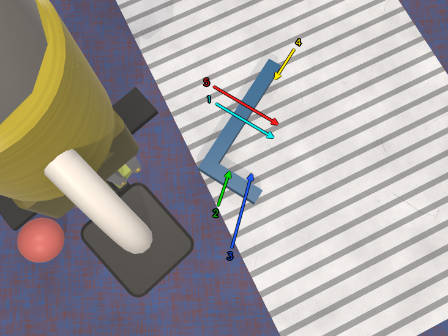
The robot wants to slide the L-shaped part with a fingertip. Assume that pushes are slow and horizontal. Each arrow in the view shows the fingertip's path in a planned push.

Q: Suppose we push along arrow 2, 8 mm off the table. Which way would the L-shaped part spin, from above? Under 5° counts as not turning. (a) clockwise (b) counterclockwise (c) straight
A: c
